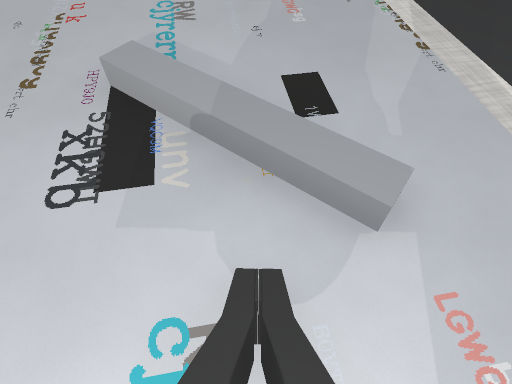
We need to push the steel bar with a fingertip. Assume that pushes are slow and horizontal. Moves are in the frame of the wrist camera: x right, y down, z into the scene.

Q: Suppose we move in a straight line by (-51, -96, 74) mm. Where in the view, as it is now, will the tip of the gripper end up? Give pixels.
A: (171, 89)

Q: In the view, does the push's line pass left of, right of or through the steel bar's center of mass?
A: Left of it

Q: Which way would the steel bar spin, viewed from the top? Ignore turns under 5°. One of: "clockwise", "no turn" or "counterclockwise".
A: clockwise
